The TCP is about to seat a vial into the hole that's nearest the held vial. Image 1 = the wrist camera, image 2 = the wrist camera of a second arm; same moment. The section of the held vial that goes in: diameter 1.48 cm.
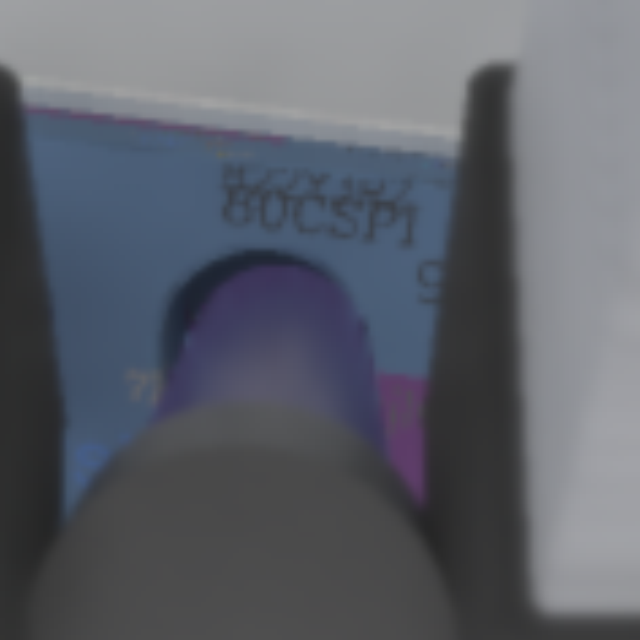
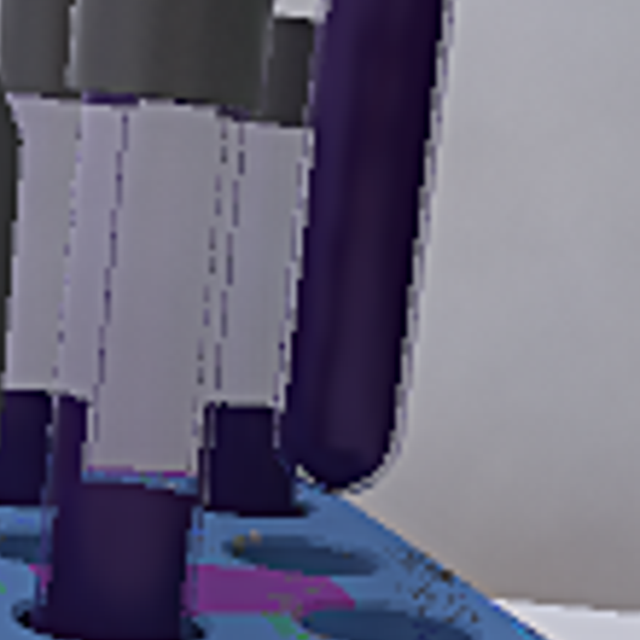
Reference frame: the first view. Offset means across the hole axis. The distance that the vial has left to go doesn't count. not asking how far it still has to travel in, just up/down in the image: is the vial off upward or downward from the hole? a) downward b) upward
b
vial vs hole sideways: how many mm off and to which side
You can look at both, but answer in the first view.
2 mm, right
